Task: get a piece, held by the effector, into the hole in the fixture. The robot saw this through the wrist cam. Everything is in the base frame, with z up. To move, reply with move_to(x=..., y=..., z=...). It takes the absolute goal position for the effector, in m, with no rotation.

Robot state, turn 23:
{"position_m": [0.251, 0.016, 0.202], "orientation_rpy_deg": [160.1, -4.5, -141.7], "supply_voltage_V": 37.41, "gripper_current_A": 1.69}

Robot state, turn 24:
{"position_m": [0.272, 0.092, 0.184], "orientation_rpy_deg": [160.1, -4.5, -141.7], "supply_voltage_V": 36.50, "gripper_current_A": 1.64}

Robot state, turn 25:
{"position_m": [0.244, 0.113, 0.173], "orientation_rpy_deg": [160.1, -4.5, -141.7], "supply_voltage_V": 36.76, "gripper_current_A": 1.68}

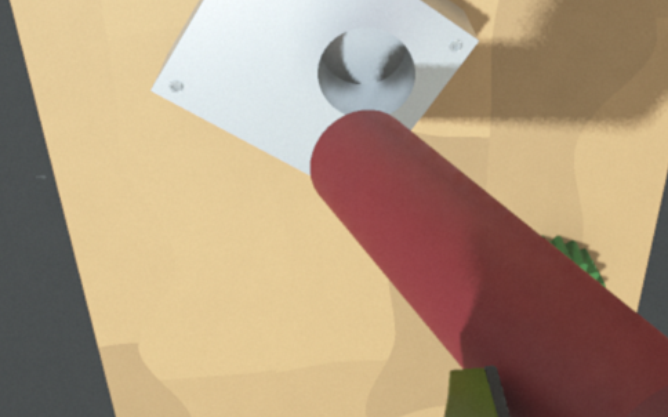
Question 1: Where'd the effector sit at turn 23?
[0.251, 0.016, 0.202]
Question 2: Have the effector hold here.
move_to(x=0.244, y=0.113, z=0.173)
